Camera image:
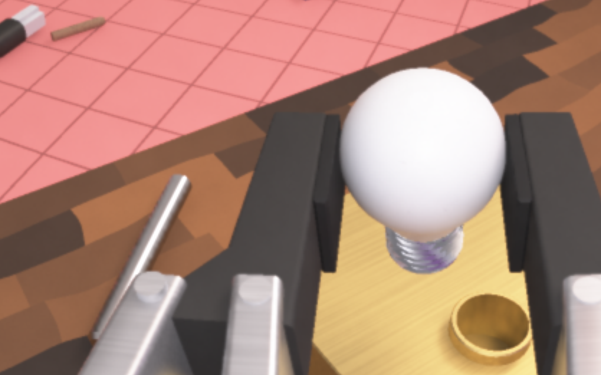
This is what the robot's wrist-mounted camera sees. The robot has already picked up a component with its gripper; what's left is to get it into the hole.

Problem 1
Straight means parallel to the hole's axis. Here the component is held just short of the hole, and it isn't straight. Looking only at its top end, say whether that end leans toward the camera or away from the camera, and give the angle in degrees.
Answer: Toward the camera, 18°
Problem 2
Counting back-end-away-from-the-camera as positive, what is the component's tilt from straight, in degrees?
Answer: -18 degrees
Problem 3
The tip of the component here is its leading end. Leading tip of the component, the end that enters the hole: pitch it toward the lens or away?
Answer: Toward the lens
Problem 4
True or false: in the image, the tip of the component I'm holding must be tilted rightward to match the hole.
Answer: False
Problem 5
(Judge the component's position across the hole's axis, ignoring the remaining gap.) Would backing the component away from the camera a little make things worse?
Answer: No
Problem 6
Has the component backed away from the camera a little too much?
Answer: No
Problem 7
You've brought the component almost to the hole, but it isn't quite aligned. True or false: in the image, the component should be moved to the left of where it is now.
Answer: False
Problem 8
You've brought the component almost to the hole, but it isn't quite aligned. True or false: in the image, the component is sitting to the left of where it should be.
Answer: True
